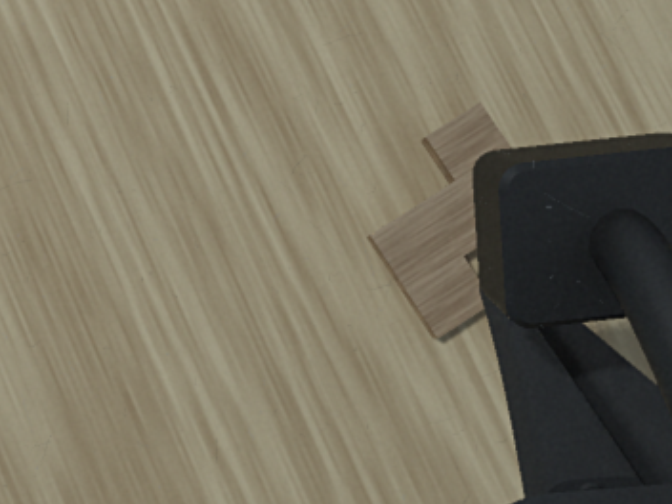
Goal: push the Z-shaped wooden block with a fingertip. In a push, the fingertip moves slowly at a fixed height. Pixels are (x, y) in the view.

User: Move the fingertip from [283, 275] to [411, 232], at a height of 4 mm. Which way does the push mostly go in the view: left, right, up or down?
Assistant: right

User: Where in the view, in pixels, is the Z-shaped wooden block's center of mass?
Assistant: [456, 219]

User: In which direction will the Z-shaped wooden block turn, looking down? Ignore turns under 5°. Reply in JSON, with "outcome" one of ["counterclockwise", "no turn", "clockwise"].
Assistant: {"outcome": "no turn"}
